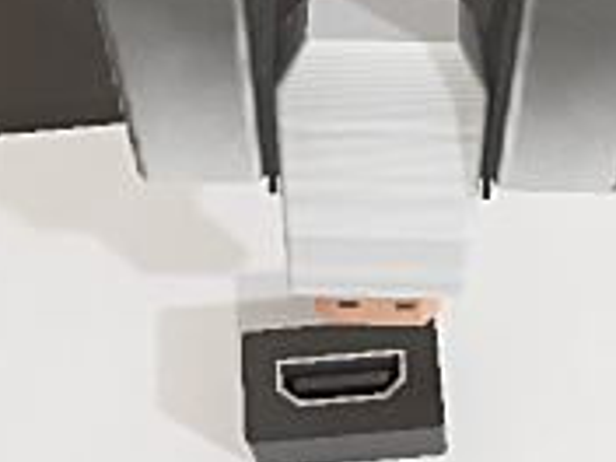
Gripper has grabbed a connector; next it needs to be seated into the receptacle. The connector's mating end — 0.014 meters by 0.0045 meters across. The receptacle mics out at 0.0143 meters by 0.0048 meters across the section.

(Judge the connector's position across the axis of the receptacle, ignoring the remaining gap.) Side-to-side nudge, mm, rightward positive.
-5.7 mm
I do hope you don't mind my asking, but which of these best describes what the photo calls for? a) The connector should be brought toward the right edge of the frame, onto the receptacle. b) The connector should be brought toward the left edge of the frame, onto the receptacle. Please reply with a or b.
b
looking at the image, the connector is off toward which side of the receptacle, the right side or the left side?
the right side
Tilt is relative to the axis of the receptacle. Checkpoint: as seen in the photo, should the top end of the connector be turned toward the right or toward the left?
left
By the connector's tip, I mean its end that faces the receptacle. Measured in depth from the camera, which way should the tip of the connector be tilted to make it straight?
Away from the camera
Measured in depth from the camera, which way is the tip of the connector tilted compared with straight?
Toward the camera
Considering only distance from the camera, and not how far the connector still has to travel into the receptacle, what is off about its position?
It is too far from the camera
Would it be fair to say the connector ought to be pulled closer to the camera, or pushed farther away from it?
pulled
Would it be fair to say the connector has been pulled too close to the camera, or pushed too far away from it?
pushed
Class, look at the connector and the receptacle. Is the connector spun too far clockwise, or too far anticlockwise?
clockwise
